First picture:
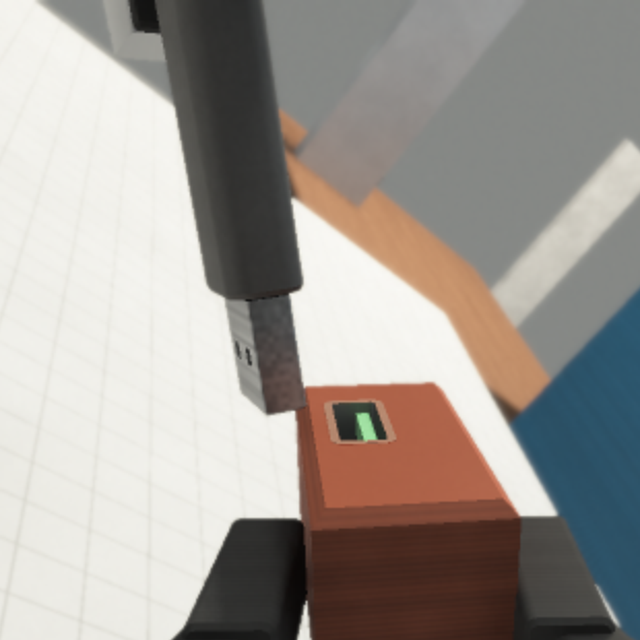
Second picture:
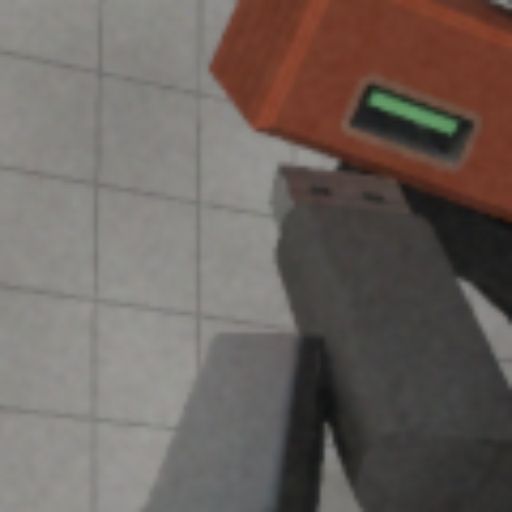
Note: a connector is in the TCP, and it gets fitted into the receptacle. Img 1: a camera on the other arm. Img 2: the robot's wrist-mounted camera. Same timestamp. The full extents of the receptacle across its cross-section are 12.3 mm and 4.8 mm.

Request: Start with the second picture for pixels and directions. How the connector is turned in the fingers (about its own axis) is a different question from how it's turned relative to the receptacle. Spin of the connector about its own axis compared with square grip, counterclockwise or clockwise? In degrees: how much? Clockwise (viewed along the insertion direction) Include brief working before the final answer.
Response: Across its tip, its midline runs from (272, 183) to (391, 198)
Square in the fingers, that would run from (271, 196) to (392, 185)
So it's rolled about 13° clockwise
So: clockwise, 13°
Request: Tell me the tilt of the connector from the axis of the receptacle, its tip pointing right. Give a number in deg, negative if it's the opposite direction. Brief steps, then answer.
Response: Tip at (332, 190)
50 mm back along its center line: (441, 460)
If it were straight, that would be at (509, 416)
The difference has a component of 66.7 px left
At about 12.48 px/mm, that's 66.7 / 12.48 = 5.3 mm
Its tail end leans asin(5.3 / 50) = 6° that way, so its tip points right
So: 6
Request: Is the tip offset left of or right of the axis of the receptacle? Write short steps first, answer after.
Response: Tip at (332, 190), receptacle at (412, 124)
Gap along the axis ≈ 0.8 mm
Pushed straight in, it lands at (330, 187)
Its miss has a component of 83.5 px left
Scale that way ≈ 9.84 px/mm
Offset = 83.5 / 9.84 = 8.5 mm
So: left
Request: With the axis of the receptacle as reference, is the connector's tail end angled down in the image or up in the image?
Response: down
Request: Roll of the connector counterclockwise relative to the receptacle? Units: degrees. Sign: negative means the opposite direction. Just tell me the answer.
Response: 14
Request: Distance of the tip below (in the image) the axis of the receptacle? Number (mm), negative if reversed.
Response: 5.7
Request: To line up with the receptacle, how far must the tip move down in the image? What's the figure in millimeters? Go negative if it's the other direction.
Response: -5.7
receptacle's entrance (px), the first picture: (358, 420)
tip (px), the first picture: (272, 401)
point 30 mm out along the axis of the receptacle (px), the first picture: (353, 114)
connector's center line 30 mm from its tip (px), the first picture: (223, 103)
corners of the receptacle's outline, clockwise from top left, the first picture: (331, 403), (374, 402), (388, 439), (340, 441)
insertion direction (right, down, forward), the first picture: [-0.03, 0.92, 0.40]
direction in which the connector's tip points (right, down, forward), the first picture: [0.09, 0.93, 0.35]
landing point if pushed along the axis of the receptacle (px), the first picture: (272, 408)
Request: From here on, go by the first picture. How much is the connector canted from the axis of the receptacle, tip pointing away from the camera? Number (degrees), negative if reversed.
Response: -4
